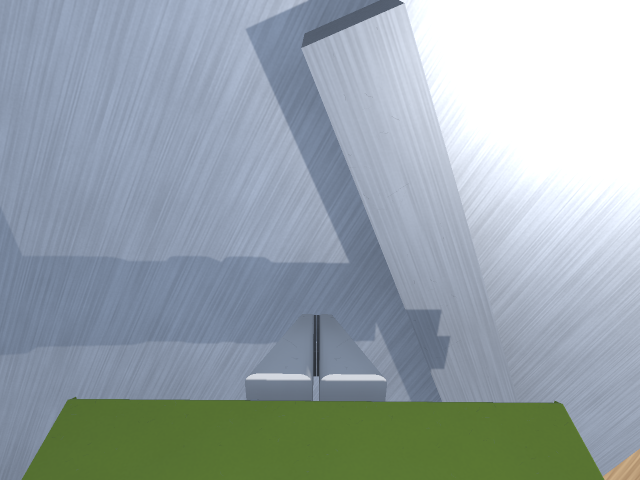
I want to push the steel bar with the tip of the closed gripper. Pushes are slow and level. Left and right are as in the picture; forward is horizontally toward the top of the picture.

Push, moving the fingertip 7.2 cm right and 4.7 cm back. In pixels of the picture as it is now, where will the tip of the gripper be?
(481, 410)

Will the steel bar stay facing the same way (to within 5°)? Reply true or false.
false
